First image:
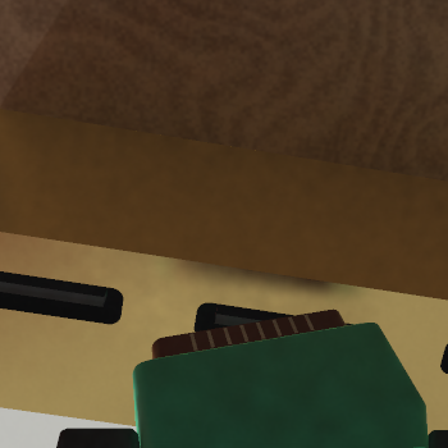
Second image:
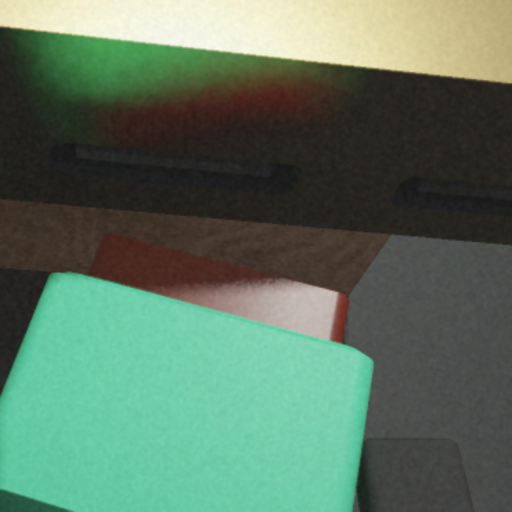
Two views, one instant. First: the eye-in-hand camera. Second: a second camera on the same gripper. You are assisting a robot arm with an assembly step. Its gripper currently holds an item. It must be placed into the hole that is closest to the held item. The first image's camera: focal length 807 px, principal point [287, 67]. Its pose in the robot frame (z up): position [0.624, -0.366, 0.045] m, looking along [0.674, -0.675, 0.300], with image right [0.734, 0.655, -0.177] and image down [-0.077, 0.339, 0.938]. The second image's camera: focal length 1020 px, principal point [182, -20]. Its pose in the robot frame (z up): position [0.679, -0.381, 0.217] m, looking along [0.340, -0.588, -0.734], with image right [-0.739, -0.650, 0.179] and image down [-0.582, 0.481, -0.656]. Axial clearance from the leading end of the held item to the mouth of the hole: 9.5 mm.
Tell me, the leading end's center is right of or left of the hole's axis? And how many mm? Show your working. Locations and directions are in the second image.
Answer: Leading end at [222, 274], hole at [175, 169]
Gap along the axis ≈ 9.5 mm
Pushed straight in, it lands at [220, 196]
Its miss has a component of 44.7 px right
Scale that way ≈ 8.9 px/mm
Offset = 44.7 / 8.9 = 5.0 mm
=> Right, 5.0 mm
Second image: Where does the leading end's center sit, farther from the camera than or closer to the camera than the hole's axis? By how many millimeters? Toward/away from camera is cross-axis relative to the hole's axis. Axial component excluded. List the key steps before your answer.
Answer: The second image: leading end at [222, 274], hole at [175, 169]
The first image: leading end at [248, 339], hole at [284, 332]
Let g be the gap along the axis, d the offset away from the second image's camera, and s the offset to the right in the second image
s ≈ 5.0 mm
In the second image it looks 11.1 mm out along the axis: 0.85 g + 0.52 d - 0.01 s = 11.1
In the first image it looks 0.9 mm out along the axis: 0.59 g - 0.81 d + 0.01 s = 0.9
Solving: g = 9.5 mm, d = 5.9 mm
=> Farther, 5.9 mm
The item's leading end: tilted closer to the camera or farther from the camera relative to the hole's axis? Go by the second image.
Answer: Farther
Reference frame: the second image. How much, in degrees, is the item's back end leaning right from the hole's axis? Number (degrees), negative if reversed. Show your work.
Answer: Leading end at [222, 274]
20 mm back along its center line: [172, 459]
If it were straight, that would be at [227, 471]
The difference has a component of 55.7 px left
At about 10.53 px/mm, that's 55.7 / 10.53 = 5.3 mm
Its back end leans asin(5.3 / 20) = 15° that way, so its leading end points right
=> -15
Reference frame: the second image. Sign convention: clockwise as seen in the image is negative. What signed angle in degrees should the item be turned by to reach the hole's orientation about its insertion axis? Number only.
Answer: -9
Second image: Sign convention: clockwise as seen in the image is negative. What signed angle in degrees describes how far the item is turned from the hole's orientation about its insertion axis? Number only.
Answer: 9
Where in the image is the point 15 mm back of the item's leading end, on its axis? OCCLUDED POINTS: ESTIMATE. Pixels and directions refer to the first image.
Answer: [276, 416]
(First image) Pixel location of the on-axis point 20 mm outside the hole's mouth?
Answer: [285, 425]
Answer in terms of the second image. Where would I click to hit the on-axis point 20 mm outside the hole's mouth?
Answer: [174, 348]
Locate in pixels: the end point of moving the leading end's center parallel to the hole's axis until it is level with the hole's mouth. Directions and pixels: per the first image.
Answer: [251, 300]
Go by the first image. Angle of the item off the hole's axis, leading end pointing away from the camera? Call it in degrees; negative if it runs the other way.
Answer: -3
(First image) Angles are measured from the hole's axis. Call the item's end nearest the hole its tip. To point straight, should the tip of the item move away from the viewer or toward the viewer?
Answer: away
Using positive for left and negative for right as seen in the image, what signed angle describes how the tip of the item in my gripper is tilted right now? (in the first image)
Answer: 16°
